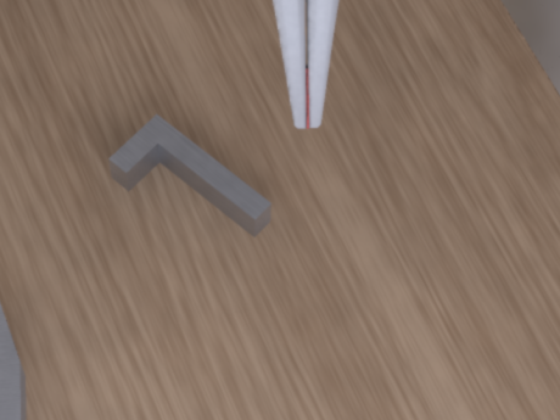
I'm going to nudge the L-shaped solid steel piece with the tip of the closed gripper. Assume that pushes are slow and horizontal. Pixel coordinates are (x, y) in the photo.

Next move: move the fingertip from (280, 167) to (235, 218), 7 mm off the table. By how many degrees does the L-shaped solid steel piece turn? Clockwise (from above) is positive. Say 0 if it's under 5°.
18
